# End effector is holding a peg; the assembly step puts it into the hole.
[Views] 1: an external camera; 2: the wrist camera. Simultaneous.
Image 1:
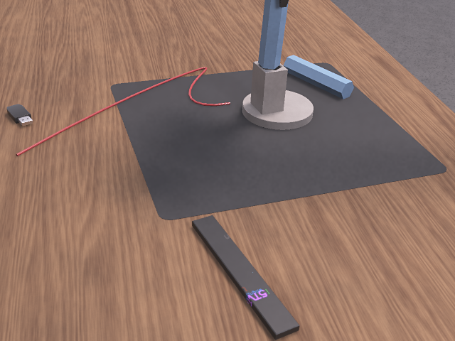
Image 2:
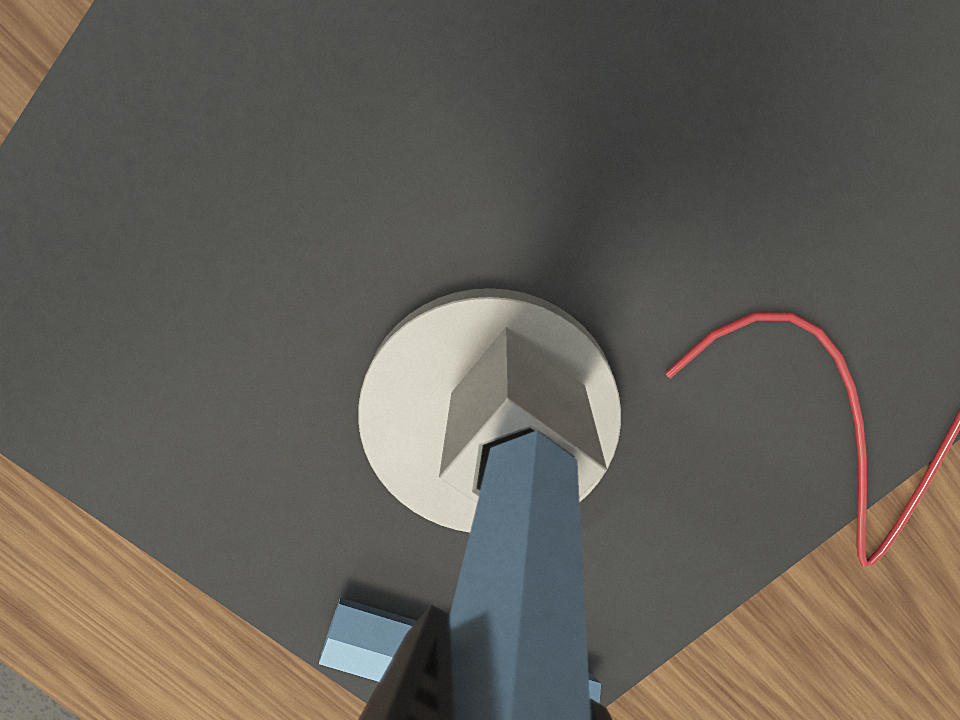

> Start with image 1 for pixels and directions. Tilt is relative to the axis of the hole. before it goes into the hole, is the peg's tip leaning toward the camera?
no
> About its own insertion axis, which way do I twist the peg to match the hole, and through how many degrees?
Clockwise, through 2 degrees.
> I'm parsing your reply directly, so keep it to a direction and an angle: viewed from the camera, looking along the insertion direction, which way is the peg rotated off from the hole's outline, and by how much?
counterclockwise 2°
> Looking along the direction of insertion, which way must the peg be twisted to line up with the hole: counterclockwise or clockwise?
clockwise
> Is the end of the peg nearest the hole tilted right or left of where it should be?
left
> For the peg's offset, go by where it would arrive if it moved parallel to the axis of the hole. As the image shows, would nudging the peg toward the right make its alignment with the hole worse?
No
